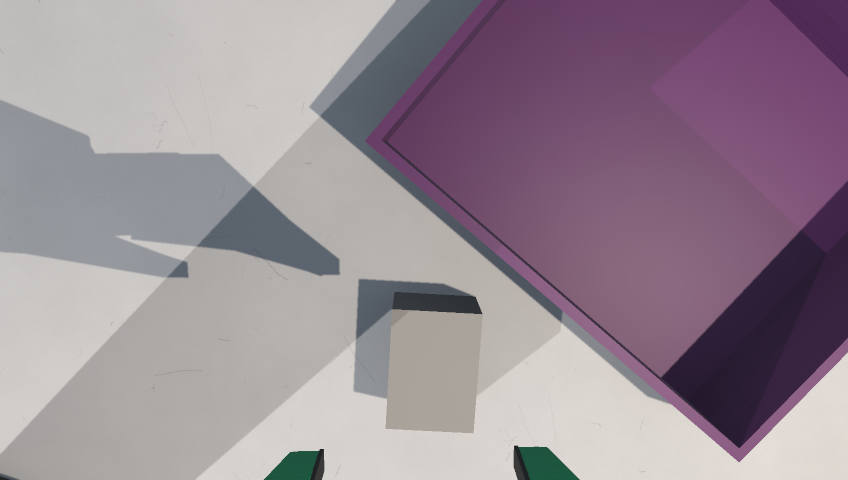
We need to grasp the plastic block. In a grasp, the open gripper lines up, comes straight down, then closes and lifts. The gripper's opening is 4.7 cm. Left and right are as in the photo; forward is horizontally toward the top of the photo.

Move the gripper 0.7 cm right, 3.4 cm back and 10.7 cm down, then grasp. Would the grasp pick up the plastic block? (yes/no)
yes

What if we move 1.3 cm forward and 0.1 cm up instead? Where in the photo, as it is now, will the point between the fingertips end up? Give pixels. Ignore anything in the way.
(419, 409)

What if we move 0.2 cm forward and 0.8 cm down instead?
(418, 435)
